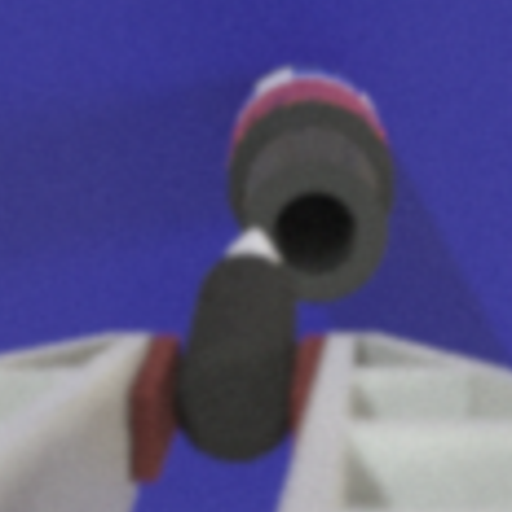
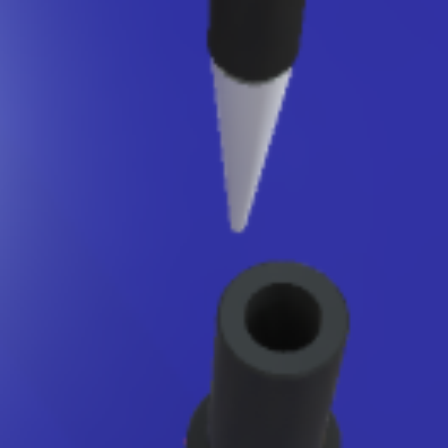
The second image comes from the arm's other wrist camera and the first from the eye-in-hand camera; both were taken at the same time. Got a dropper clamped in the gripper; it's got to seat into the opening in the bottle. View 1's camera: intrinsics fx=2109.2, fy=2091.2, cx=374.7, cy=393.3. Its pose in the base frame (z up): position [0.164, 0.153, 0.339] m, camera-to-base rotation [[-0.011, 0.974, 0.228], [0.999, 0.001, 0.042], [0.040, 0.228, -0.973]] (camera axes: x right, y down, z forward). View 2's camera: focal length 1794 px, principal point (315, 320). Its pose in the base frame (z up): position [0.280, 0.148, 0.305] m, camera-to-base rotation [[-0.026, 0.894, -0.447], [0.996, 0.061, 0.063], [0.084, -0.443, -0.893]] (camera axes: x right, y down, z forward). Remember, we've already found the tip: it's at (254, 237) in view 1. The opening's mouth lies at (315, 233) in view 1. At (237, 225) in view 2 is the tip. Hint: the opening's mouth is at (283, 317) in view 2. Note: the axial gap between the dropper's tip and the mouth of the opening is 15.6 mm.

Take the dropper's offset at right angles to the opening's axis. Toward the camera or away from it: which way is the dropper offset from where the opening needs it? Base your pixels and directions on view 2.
Away
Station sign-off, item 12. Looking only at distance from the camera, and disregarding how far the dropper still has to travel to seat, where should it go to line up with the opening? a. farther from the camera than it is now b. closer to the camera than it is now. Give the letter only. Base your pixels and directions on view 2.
b
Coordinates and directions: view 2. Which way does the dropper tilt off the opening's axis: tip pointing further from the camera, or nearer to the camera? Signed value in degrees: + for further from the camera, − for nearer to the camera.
0
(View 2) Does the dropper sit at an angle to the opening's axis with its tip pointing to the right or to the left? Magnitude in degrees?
0°
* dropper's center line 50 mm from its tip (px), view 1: (241, 353)
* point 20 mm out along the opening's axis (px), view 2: (297, 225)
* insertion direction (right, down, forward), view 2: [-0.08, 0.44, 0.89]
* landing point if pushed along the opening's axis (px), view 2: (231, 297)
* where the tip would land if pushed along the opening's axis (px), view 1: (257, 212)
